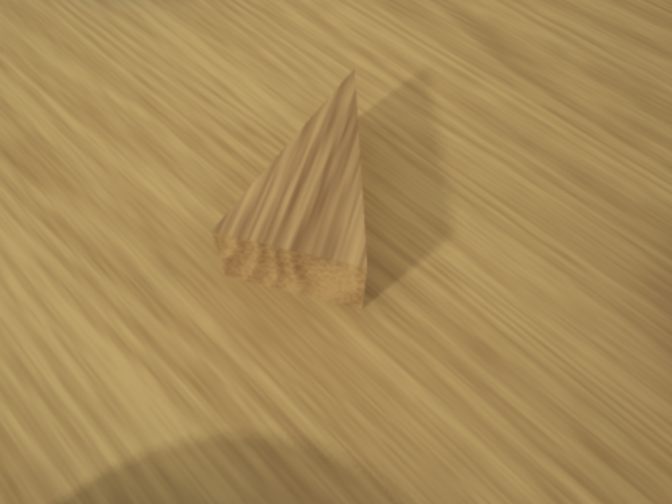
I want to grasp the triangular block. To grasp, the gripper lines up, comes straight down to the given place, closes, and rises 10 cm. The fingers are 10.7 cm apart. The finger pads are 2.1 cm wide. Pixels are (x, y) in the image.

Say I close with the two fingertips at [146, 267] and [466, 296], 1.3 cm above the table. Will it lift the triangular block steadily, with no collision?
Yes.
